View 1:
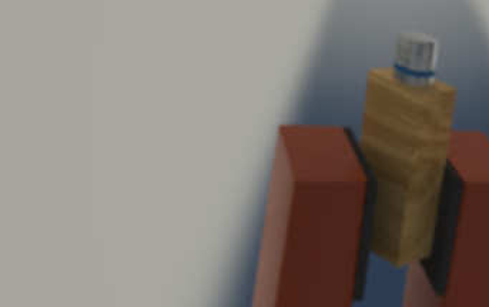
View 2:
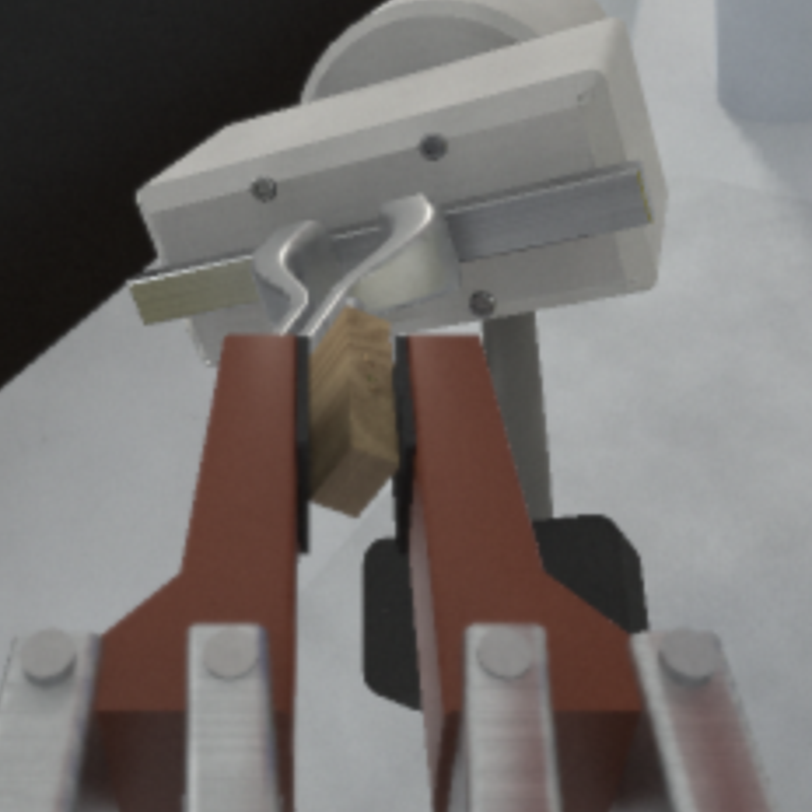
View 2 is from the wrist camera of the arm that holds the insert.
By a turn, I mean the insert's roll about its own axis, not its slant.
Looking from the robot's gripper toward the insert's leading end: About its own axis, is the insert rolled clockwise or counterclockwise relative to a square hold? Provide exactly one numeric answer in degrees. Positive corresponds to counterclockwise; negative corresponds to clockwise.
-28
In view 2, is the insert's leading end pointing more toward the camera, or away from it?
away
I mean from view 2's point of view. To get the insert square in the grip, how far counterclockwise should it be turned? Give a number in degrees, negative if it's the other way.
28
